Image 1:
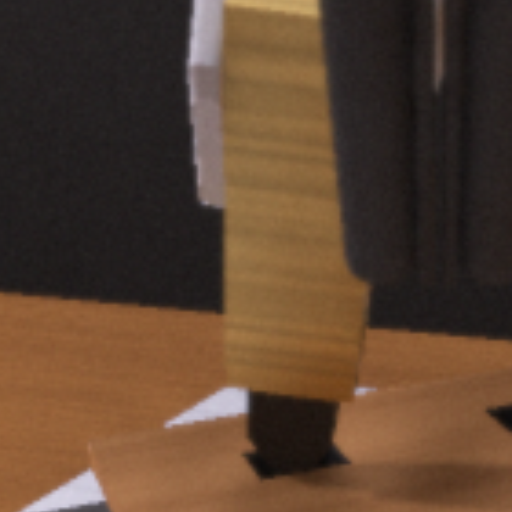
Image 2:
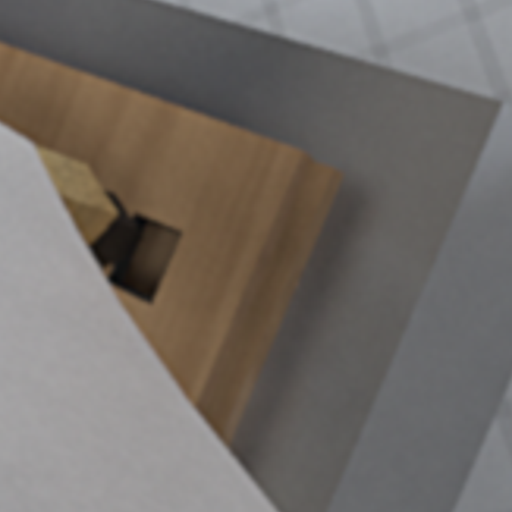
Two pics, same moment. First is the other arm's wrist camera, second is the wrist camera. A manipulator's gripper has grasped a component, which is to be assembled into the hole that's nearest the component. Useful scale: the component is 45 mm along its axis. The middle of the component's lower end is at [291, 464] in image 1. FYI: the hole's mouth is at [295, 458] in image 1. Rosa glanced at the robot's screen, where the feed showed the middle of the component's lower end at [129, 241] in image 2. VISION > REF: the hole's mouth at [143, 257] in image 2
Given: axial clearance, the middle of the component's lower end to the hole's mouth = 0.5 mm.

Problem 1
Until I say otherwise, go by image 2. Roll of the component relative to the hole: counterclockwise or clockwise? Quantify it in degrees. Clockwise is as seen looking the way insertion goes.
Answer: clockwise, 27°
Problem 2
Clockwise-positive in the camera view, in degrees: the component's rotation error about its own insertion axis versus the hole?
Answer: 27°
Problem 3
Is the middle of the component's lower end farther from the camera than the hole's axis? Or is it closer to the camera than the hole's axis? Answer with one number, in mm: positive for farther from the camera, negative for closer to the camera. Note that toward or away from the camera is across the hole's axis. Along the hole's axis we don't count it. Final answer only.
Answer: 2.1
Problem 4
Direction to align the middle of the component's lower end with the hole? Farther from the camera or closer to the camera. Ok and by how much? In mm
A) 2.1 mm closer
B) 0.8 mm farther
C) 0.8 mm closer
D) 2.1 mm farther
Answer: A
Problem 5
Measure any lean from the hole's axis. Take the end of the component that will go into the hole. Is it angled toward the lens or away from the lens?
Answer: Toward the lens
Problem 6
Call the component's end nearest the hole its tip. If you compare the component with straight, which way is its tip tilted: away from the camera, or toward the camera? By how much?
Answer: Toward the camera, 12 degrees
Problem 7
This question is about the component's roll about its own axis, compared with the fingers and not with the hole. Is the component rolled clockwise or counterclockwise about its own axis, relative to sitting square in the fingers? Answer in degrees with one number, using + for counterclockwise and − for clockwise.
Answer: -3
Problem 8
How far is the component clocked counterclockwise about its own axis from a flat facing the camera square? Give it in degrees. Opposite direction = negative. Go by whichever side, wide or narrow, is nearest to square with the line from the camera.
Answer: -34
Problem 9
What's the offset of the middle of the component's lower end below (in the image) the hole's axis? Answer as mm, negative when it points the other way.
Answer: -1.5
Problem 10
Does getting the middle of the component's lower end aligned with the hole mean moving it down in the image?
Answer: yes
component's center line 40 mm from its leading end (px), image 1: [312, 63]
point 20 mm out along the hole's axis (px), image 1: [284, 264]
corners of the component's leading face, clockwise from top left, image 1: [275, 455], [310, 459], [306, 473], [271, 469]
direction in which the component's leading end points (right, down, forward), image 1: [-0.11, 0.80, 0.59]
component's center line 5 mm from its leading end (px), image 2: [102, 233]
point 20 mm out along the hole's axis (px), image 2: [57, 234]
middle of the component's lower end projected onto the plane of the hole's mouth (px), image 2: [131, 241]
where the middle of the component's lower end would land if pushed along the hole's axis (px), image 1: [291, 469]
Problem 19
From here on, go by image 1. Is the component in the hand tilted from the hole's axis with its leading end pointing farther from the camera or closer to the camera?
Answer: farther
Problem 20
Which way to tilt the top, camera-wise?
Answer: Away from the camera.
